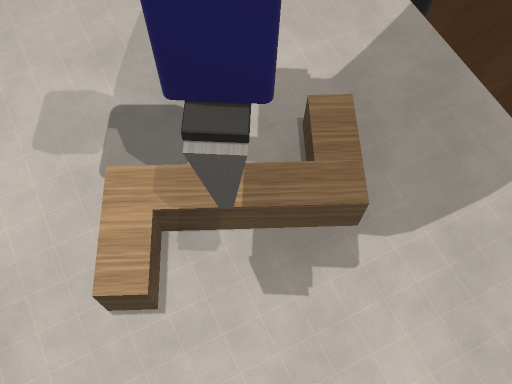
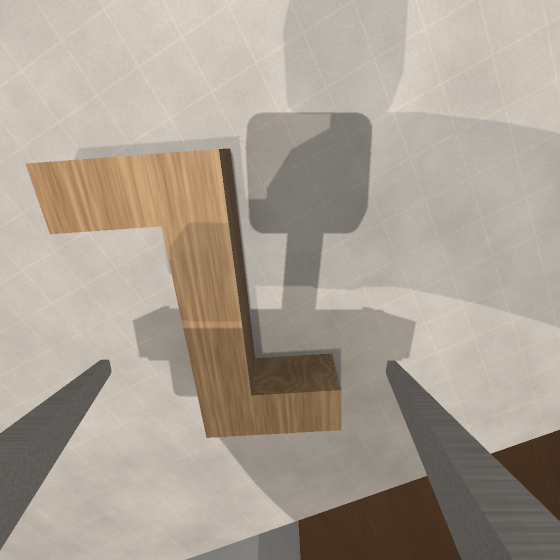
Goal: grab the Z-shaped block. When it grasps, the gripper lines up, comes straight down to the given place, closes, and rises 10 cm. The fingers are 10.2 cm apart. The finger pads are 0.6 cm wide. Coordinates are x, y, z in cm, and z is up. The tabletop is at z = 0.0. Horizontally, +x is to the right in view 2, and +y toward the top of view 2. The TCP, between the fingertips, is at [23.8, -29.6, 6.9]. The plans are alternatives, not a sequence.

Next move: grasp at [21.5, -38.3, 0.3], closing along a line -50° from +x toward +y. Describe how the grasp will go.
A finger catches its edge, and pushes it aside.

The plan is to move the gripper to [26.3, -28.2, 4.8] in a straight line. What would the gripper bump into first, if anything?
Nothing

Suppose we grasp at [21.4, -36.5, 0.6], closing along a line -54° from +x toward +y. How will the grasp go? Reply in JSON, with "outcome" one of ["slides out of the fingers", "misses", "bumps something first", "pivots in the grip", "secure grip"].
{"outcome": "slides out of the fingers"}

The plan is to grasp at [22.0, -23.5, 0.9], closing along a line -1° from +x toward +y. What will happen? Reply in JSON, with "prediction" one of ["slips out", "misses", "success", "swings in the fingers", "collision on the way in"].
{"prediction": "collision on the way in"}

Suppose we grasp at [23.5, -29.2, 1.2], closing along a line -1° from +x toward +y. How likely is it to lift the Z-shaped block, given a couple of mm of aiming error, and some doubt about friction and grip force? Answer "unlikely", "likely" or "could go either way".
likely

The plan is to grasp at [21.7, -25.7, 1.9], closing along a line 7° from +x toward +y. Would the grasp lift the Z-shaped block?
Yes

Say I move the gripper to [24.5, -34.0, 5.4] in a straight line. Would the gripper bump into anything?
No.

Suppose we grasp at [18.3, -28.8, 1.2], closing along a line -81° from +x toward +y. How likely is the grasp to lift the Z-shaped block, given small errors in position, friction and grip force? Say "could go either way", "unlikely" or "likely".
unlikely

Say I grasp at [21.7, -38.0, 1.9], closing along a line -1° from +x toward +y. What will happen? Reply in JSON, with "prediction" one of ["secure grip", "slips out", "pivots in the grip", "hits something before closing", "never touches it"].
{"prediction": "never touches it"}

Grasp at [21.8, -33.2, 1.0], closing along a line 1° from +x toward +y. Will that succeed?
Yes

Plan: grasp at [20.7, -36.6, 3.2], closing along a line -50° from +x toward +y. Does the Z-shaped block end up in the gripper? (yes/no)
no

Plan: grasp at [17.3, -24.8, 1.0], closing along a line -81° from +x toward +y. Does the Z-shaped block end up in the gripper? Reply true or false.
true

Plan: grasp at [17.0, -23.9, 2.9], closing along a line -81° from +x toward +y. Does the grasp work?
Yes.

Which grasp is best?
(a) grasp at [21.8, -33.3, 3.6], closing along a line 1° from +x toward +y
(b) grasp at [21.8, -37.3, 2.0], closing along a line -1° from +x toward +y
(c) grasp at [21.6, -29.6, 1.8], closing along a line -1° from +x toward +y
(c)
